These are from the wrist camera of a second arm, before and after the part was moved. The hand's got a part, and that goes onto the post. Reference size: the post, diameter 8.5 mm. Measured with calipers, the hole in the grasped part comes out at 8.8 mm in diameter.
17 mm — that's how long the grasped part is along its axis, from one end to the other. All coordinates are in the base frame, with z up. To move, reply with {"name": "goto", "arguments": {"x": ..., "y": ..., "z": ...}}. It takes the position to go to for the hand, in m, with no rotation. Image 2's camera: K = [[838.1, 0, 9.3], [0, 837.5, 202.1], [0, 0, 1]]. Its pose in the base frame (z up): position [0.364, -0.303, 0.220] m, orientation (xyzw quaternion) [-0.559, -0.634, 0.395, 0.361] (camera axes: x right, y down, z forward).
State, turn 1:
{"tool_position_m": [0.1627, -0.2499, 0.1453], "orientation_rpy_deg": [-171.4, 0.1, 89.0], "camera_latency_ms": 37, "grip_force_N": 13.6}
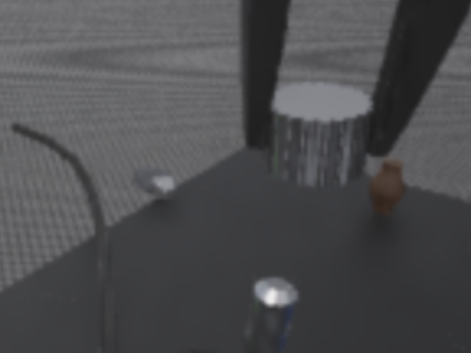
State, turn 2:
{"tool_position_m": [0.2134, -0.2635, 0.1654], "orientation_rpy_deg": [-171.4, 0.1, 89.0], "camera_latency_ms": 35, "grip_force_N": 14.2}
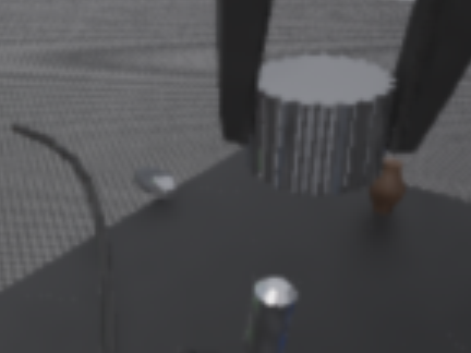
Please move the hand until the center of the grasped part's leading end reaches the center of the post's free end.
{"name": "goto", "arguments": {"x": 0.2086, "y": -0.2649, "z": 0.1362}}
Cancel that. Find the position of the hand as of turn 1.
[0.1627, -0.2499, 0.1453]
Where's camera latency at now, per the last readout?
35 ms
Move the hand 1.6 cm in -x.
{"name": "goto", "arguments": {"x": 0.1974, "y": -0.2635, "z": 0.1654}}
